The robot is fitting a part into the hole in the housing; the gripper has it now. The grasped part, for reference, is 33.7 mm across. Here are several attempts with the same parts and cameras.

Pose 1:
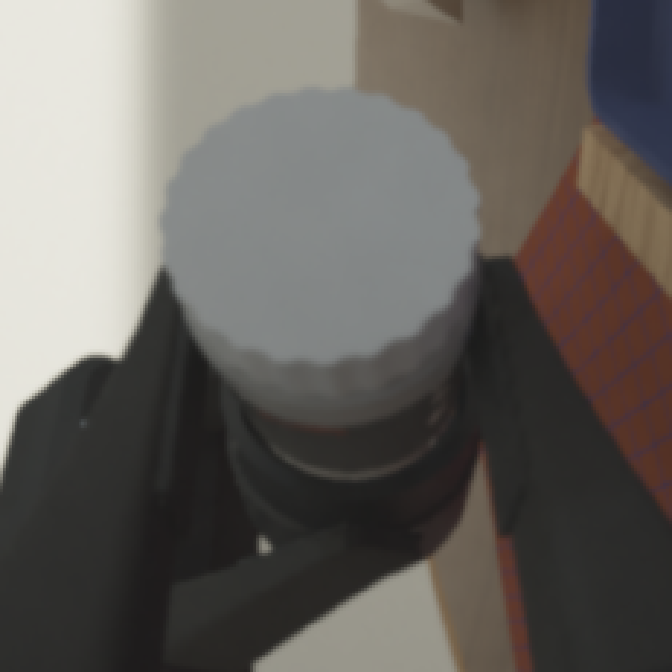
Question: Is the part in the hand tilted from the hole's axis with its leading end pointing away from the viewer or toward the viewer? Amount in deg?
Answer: 12° away
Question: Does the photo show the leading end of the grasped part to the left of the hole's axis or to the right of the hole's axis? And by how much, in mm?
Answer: 0 mm
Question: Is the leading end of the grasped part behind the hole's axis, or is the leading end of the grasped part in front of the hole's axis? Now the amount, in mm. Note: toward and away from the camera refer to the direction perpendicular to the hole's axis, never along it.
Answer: 2 mm in front
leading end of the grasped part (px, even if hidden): [352, 385]

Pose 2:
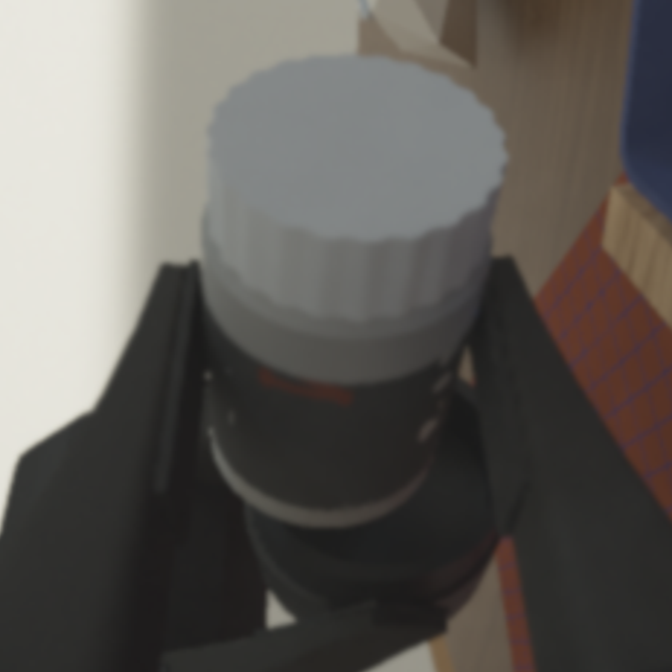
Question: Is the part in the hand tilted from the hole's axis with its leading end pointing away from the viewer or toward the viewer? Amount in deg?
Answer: 5° toward
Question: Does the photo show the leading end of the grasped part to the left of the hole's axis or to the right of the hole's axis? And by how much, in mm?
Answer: 9 mm left
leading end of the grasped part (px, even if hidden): [322, 440]
